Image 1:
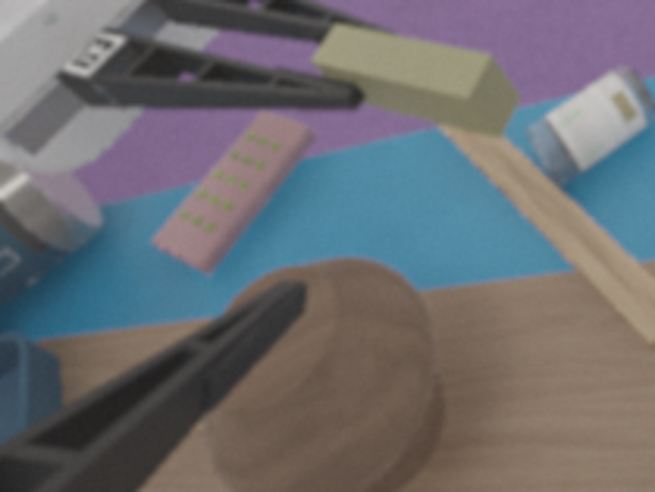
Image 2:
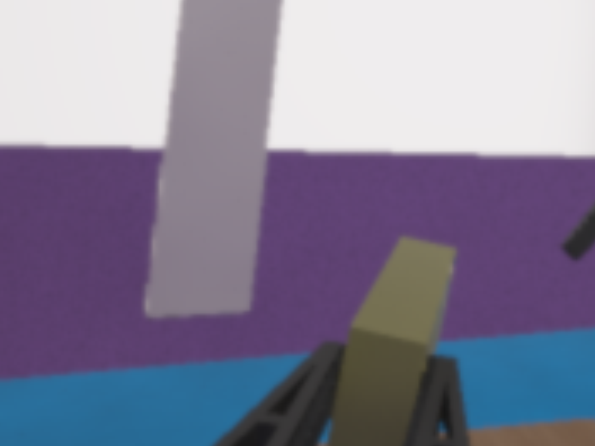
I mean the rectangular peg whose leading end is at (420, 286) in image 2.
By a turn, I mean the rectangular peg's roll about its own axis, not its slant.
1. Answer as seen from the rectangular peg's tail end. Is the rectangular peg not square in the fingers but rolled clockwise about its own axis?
Yes

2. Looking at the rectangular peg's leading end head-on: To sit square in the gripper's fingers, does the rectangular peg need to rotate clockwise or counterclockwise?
Clockwise

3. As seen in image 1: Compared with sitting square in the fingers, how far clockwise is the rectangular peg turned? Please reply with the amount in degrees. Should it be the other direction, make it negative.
-6
